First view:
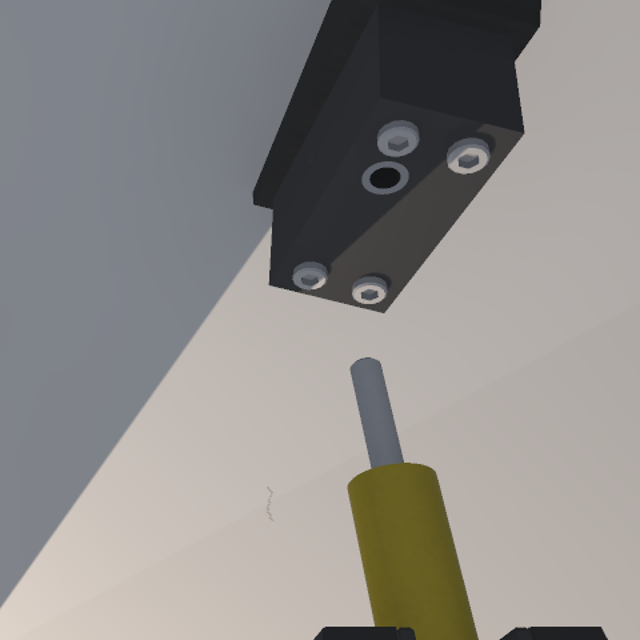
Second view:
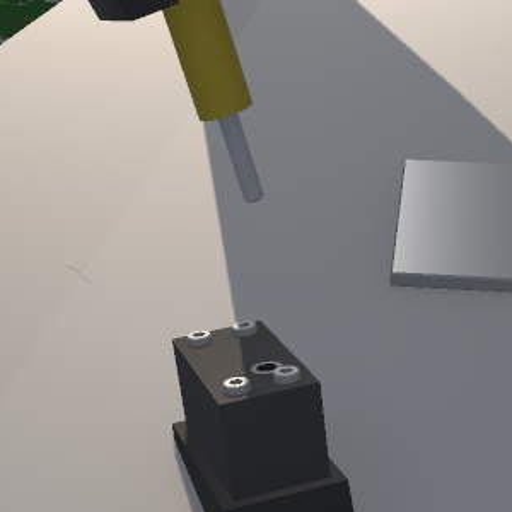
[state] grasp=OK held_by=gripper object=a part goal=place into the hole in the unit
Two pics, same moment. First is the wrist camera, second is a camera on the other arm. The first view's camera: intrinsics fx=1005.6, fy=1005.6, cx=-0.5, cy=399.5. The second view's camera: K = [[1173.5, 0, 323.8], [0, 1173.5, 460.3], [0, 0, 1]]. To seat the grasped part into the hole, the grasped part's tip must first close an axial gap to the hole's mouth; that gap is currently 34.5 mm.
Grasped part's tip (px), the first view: [364, 363]
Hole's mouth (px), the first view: [385, 178]
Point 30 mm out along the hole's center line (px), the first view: [389, 332]
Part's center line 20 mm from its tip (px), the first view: [394, 497]
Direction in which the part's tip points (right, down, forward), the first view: [0.00, -0.85, 0.52]
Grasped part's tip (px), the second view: [254, 199]
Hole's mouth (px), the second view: [266, 367]
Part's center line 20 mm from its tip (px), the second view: [222, 100]
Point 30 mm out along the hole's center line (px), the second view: [248, 226]
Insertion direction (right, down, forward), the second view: [0.10, 0.89, 0.44]
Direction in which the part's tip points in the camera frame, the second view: [0.28, 0.83, 0.48]
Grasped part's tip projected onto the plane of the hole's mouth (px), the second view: [275, 361]
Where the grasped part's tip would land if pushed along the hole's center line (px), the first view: [362, 183]
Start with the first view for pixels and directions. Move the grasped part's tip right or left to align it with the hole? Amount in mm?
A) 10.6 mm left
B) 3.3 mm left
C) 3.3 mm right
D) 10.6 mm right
C
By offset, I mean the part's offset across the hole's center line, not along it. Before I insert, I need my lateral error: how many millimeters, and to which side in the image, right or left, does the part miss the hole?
3.3 mm, left
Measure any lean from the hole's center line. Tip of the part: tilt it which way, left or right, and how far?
10° to the right
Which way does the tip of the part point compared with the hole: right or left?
Left
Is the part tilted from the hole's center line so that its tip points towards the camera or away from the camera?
Towards
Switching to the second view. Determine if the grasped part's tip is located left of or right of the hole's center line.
Right
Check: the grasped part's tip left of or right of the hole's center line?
Right
